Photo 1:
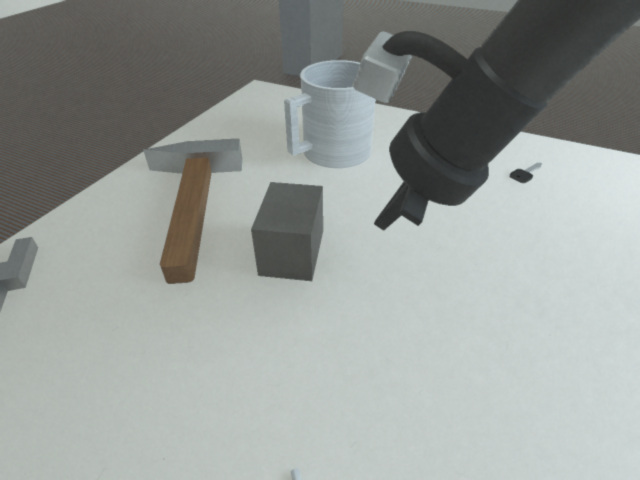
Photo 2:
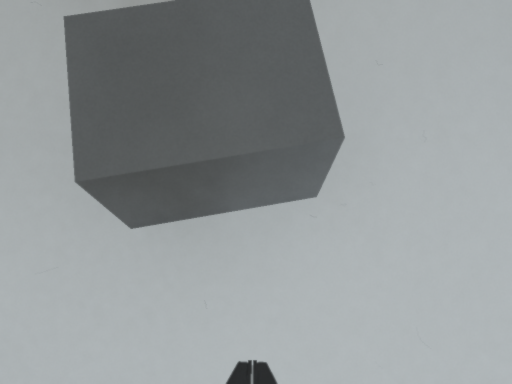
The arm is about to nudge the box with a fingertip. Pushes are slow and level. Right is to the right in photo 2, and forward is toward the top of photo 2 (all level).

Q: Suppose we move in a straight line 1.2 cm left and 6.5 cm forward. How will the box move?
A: It slides along with almost no turn.
